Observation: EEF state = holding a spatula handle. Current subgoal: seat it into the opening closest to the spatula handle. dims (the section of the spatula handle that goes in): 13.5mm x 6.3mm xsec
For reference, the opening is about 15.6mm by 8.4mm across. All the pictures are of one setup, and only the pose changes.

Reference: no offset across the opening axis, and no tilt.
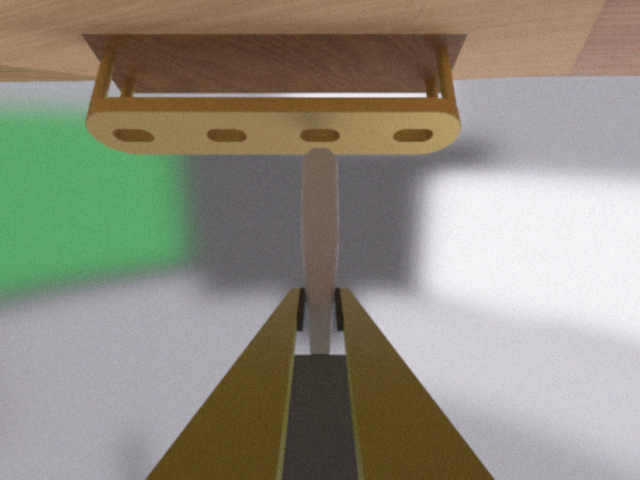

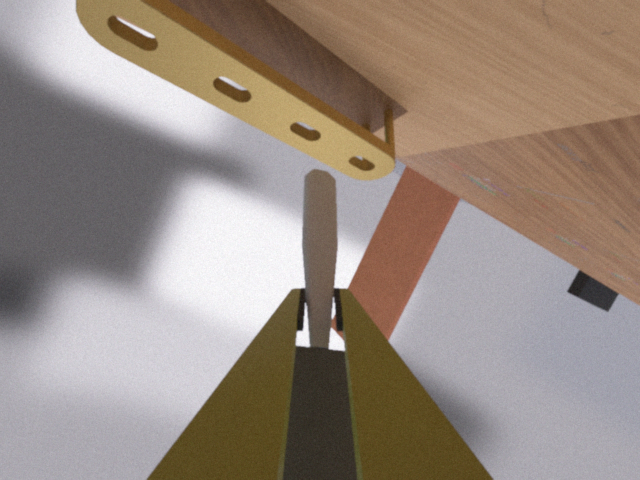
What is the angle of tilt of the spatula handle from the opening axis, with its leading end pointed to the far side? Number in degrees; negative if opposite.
13.7
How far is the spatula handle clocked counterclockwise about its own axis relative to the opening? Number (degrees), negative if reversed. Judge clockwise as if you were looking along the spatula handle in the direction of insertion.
24.8
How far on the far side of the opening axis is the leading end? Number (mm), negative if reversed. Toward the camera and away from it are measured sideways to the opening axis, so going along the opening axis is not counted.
-1.7
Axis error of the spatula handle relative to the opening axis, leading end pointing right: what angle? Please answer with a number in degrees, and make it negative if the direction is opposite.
-0.7

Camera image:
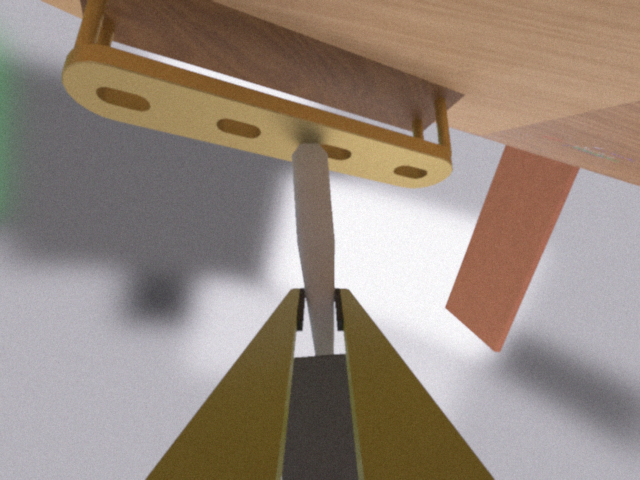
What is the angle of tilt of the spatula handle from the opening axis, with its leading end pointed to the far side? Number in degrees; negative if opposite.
-2.5
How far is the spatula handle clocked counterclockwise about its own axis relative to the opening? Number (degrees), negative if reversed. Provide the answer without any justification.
18.2
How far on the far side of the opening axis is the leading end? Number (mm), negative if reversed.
-5.0
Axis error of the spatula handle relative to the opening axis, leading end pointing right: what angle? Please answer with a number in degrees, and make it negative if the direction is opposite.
-4.9
